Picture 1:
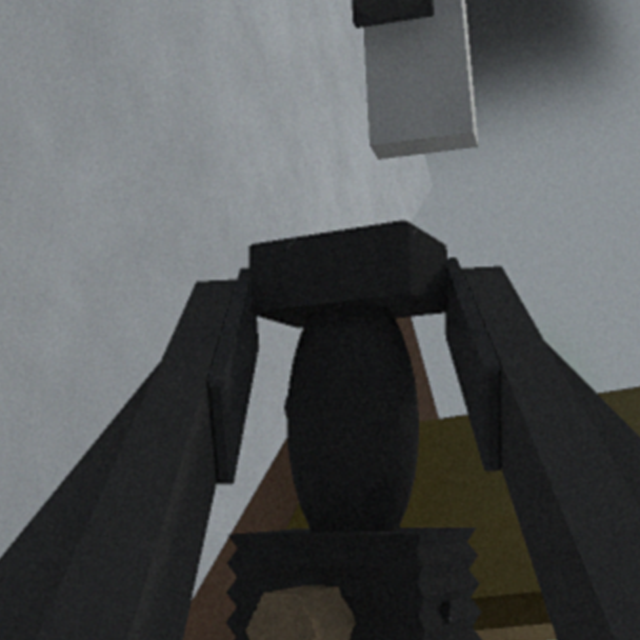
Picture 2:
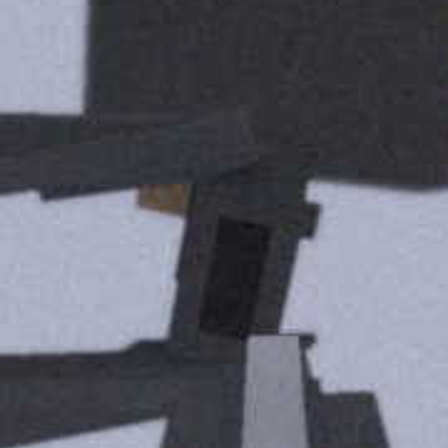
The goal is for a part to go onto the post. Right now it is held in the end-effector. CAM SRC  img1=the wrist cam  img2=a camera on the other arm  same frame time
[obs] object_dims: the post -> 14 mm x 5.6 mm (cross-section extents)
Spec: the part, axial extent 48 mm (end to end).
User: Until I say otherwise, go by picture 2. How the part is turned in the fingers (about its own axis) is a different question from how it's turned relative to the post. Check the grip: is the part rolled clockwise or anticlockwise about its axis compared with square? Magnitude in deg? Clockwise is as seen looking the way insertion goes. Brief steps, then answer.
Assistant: Across its leading end, its midline runs from [179, 268] to [289, 291]
Square in the fingers, that would run from [180, 292] to [289, 266]
So it's rolled about 26° anticlockwise
So: anticlockwise, 26°

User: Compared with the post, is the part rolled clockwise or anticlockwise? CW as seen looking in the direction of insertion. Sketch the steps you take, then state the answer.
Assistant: Across its leading end, its midline runs from [179, 268] to [289, 291]
Matched to the post, that would run from [178, 280] to [290, 279]
So it's rolled about 13° anticlockwise
So: anticlockwise

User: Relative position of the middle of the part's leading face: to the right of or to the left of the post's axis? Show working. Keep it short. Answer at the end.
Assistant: Leading end at [234, 279], post at [274, 394]
Gap along the axis ≈ 13.9 mm
Pushed straight on, it lands at [231, 310]
Its miss has a component of 46.3 px to the left
Scale that way ≈ 8.79 px/mm
Offset = 46.3 / 8.79 = 5.3 mm
So: left

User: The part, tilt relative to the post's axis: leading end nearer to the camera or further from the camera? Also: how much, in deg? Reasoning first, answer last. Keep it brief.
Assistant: Leading end at [234, 279]
30 mm back along its center line: [242, 224]
If it were straight, that would be at [240, 229]
The difference has a component of 4.7 px nearer to the camera
At about 6.64 px/mm, that's 4.7 / 6.64 = 0.7 mm
Its rear end leans asin(0.7 / 30) = 1° that way, so its leading end points further from the camera
So: further, 1°

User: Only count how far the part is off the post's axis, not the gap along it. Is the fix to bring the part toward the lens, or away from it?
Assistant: Away from the lens, 9.7 mm.

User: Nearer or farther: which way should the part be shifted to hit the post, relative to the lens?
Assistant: Farther

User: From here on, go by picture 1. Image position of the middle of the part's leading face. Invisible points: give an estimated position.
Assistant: [348, 244]

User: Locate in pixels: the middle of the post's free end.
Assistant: [424, 146]

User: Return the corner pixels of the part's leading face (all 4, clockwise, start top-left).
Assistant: [245, 243], [406, 218], [449, 244], [299, 266]

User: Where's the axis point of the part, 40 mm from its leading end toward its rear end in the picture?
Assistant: [355, 582]

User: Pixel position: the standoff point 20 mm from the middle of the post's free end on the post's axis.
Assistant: [434, 291]

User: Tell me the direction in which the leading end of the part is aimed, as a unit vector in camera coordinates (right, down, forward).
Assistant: [-0.02, -0.95, 0.31]

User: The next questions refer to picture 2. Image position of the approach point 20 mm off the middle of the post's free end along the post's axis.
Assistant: [273, 342]

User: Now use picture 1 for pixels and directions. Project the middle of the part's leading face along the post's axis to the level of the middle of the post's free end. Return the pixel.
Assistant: [344, 143]
